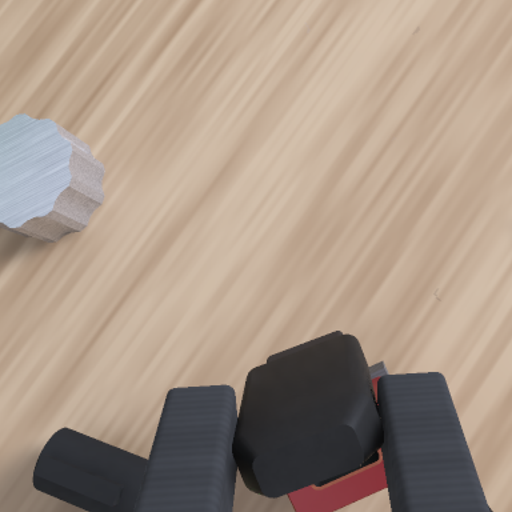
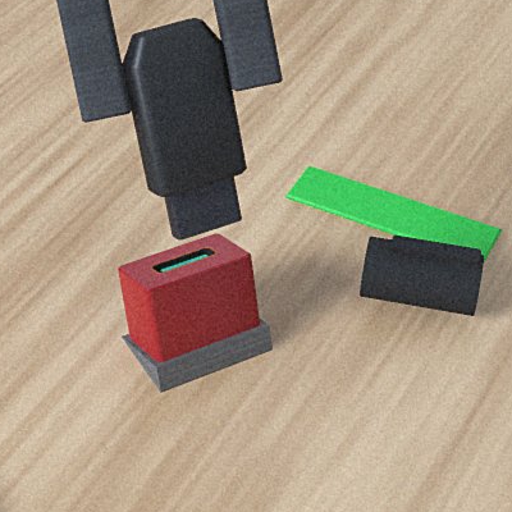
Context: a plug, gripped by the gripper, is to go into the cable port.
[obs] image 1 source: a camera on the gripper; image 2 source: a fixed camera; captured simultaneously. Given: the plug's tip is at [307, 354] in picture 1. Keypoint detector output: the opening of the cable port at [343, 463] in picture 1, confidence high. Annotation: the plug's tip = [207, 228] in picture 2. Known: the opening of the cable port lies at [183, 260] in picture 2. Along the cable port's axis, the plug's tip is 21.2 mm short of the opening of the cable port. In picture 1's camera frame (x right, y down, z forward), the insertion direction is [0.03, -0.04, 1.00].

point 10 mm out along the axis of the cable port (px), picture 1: [343, 482]
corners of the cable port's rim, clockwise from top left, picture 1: [306, 468], [371, 438], [381, 459], [315, 488]
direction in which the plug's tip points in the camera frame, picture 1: [-0.02, -0.10, 0.99]
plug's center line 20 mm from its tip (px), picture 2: [191, 145]
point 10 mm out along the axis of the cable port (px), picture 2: [178, 224]
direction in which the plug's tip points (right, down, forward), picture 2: [0.18, 0.93, 0.32]
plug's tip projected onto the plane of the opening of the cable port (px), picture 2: [219, 310]
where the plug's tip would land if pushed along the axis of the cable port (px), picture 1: [311, 330]
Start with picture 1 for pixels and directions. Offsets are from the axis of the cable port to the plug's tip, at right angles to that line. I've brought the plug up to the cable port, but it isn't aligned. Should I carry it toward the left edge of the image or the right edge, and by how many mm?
The right edge, 9.3 mm
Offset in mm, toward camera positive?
30.3 mm
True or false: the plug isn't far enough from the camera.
True
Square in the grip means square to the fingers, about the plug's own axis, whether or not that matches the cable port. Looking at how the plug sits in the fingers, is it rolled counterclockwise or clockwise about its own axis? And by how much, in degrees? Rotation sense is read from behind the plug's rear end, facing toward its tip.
18 deg counterclockwise
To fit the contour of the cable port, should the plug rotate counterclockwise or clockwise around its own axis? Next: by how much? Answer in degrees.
4 deg counterclockwise
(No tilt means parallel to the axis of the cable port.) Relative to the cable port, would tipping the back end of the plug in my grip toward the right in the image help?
No
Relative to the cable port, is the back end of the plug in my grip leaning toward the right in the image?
Yes
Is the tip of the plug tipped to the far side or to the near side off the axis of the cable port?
near side
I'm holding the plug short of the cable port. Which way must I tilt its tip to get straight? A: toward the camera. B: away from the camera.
B
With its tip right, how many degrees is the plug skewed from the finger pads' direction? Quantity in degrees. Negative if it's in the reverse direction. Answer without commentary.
0
